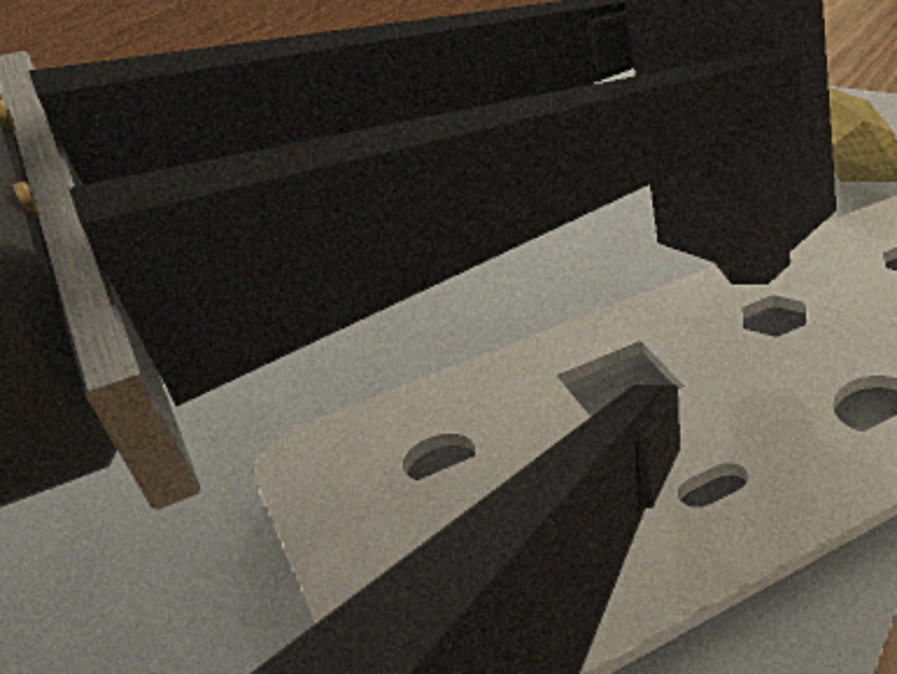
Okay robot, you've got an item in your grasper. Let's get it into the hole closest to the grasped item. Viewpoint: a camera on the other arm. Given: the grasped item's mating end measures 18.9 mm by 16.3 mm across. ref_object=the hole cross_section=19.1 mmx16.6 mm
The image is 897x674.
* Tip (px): [752, 266]

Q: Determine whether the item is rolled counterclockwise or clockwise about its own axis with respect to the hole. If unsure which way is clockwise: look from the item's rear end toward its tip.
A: Counterclockwise

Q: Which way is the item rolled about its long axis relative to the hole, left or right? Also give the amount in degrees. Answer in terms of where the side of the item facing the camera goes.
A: Right, 22.9 degrees
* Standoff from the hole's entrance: 1.7 cm
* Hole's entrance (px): [774, 315]

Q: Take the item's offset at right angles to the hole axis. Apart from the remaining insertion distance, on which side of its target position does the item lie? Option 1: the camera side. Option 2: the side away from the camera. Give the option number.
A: 1

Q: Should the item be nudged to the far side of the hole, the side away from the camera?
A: Yes
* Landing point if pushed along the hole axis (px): [757, 322]
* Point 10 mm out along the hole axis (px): [772, 283]

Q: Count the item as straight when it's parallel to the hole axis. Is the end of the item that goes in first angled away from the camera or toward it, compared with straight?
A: away

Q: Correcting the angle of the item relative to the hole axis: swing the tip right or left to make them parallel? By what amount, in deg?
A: Left, 0.6 degrees
